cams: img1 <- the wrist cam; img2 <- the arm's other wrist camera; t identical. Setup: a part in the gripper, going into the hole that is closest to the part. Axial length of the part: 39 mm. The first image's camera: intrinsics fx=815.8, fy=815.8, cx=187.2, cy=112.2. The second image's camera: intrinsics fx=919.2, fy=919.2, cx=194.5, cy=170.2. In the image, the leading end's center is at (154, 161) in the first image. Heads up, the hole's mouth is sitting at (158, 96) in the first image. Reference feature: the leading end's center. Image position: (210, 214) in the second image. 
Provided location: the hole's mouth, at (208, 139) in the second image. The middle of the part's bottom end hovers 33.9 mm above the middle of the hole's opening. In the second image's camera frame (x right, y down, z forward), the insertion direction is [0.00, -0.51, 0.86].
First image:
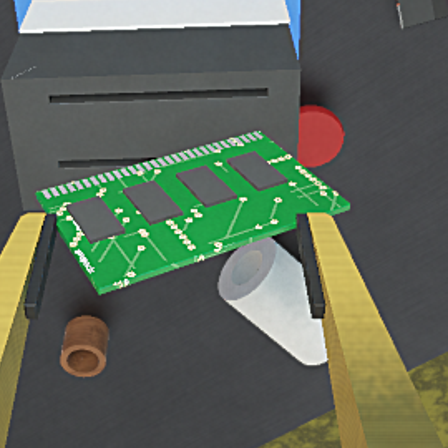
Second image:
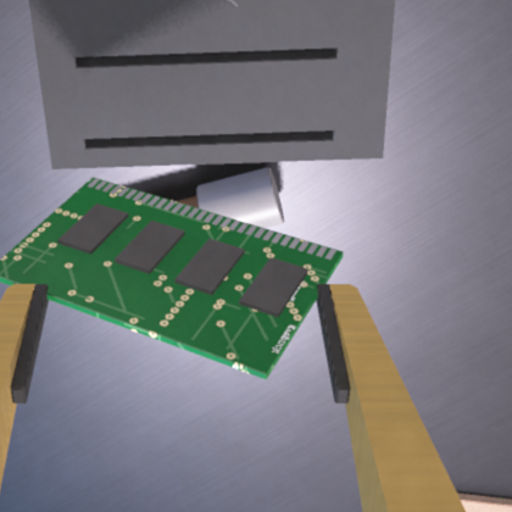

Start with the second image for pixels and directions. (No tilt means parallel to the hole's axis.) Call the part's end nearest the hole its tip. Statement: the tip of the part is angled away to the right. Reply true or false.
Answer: true

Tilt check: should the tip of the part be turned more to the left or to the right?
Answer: left

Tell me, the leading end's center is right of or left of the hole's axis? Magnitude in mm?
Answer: 0.0 mm

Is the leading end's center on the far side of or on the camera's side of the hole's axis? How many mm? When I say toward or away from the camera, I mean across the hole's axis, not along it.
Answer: 0.0 mm

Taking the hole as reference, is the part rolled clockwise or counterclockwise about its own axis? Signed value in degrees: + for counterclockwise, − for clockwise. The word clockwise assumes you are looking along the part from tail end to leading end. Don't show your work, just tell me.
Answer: -2

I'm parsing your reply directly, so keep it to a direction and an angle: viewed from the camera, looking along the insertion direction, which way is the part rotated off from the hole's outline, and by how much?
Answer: clockwise 2°
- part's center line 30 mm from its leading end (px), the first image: (212, 224)
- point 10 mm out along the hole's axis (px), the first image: (157, 113)
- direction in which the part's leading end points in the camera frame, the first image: [-0.47, -0.41, 0.78]
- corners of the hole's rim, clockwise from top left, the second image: (84, 139), (333, 130), (332, 140), (85, 148)
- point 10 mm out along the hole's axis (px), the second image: (209, 159)
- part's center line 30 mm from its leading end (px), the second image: (141, 293)
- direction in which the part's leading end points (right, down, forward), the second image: [0.47, -0.49, 0.74]
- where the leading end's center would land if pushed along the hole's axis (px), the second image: (208, 139)
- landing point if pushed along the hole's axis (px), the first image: (158, 96)
